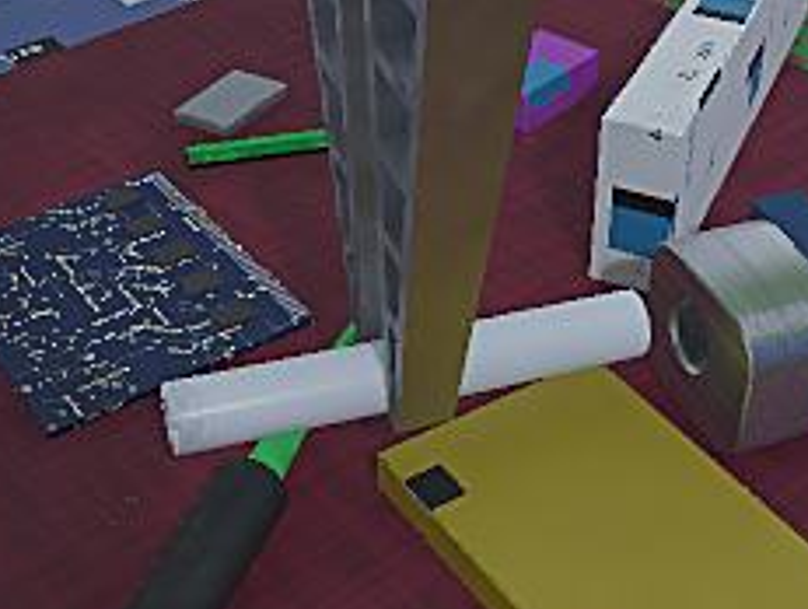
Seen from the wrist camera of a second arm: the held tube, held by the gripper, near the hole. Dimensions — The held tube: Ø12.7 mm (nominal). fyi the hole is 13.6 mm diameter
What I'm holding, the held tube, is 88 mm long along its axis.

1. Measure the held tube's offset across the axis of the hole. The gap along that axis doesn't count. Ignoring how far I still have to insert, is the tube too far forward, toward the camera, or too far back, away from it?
It's too far forward.

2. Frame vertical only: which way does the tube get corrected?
Toward the bottom

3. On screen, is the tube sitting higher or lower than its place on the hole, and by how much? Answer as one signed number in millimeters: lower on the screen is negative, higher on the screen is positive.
+5.1 mm

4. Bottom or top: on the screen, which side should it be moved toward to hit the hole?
bottom

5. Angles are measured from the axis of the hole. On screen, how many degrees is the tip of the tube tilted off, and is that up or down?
2°, down
